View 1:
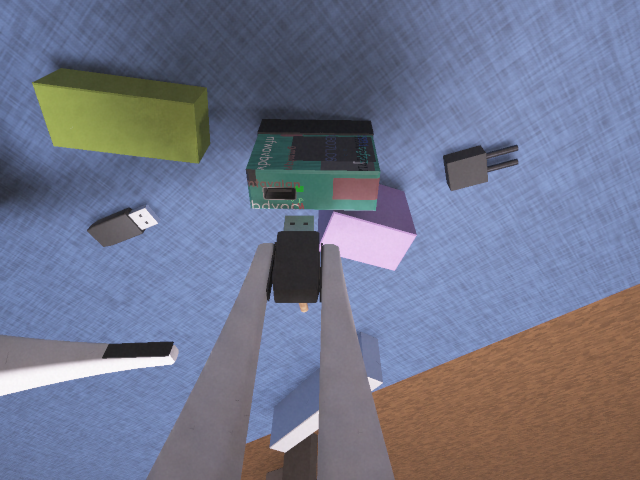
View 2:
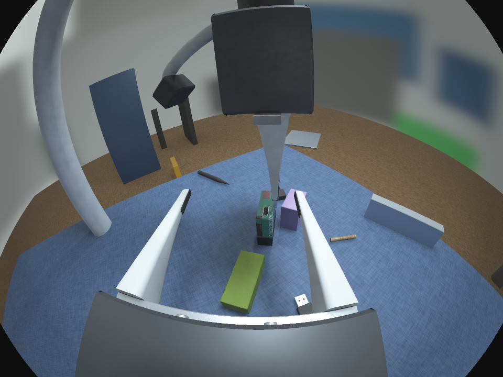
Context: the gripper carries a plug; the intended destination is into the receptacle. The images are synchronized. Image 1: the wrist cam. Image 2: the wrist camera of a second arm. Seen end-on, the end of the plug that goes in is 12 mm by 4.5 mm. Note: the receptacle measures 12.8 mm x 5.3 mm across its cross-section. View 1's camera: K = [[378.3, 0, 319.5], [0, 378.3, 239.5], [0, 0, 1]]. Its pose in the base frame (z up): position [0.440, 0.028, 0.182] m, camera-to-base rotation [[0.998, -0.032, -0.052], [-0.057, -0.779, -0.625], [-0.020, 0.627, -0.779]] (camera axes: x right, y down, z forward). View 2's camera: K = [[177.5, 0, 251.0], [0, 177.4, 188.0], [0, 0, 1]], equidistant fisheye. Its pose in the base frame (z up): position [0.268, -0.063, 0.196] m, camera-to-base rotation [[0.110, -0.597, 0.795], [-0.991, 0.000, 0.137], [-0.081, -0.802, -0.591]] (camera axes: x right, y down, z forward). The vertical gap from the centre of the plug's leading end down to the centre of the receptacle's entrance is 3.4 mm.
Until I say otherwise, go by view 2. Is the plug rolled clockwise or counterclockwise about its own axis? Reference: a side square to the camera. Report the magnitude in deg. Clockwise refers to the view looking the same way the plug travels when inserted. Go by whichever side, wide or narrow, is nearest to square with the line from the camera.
Unclear from this view: somewhere between 18° clockwise and 15° counterclockwise. A closer look or another angle would help.
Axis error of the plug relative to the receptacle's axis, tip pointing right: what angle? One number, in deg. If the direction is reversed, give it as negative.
-1
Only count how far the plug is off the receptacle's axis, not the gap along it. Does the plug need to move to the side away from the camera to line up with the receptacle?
No
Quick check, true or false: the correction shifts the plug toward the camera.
True
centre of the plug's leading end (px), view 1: (299, 219)
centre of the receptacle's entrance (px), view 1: (279, 193)
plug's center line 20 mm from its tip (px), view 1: (297, 251)
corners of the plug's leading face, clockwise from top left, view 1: (284, 215), (314, 215), (314, 224), (285, 224)
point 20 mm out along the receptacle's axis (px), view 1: (273, 222)
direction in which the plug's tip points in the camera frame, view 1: [-0.01, -0.64, 0.77]
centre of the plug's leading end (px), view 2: (275, 204)
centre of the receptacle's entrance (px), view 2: (265, 210)
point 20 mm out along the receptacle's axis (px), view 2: (265, 197)
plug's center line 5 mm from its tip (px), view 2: (275, 201)
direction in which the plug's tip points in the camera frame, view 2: [0.06, 0.82, 0.57]
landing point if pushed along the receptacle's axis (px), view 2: (275, 206)
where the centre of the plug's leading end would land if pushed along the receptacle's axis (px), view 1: (300, 215)
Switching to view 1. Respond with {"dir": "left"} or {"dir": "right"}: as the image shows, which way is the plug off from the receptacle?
{"dir": "right"}
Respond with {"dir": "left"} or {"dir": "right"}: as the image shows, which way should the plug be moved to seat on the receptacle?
{"dir": "left"}
